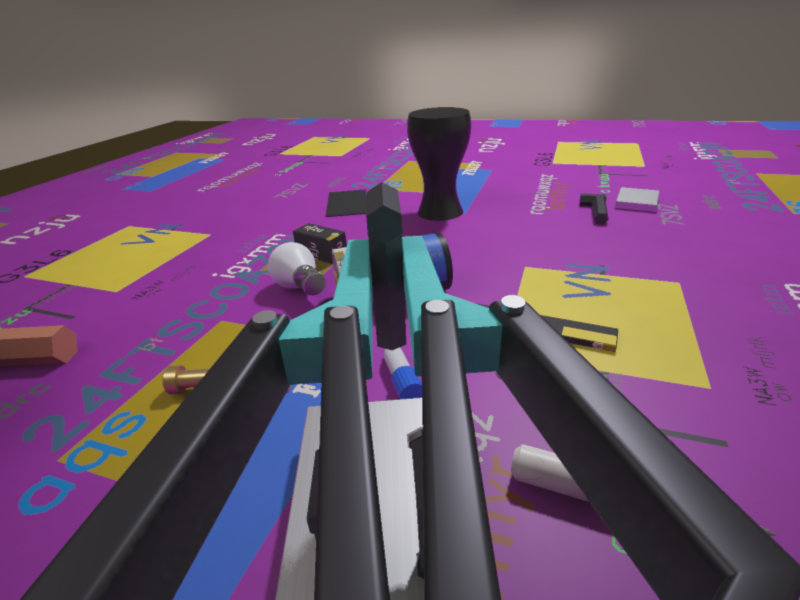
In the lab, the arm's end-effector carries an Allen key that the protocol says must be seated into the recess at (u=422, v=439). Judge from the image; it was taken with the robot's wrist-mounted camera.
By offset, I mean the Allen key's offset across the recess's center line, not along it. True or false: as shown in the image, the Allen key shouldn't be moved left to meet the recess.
True
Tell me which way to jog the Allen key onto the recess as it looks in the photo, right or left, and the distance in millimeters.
Right, 7.7 millimeters
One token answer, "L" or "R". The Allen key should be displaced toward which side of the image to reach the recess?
R
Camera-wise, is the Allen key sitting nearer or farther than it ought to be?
farther
